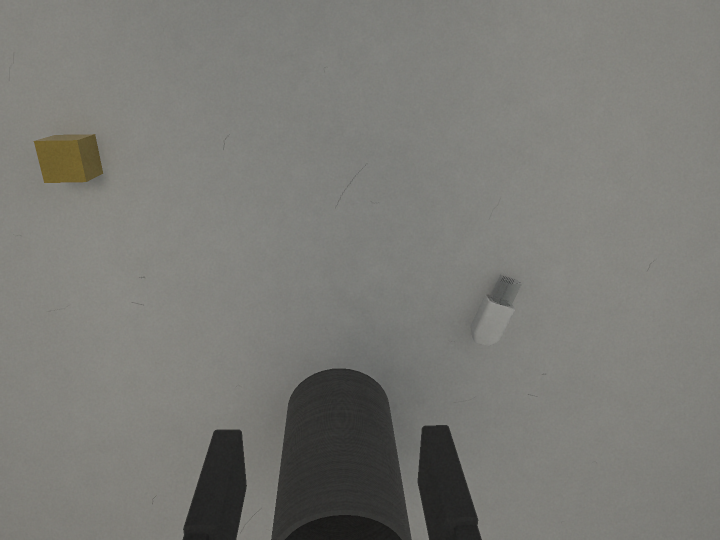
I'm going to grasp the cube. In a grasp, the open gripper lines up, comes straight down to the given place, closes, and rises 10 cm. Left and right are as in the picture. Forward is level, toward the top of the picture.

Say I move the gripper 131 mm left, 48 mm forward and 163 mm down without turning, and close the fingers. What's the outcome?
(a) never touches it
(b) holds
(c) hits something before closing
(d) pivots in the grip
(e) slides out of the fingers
b

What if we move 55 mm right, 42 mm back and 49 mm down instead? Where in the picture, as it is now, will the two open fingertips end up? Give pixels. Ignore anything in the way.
(427, 445) and (540, 443)

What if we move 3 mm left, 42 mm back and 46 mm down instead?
(267, 455) and (385, 452)

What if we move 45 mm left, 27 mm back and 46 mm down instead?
(136, 427) and (262, 424)

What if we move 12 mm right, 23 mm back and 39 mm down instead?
(307, 425) and (434, 423)
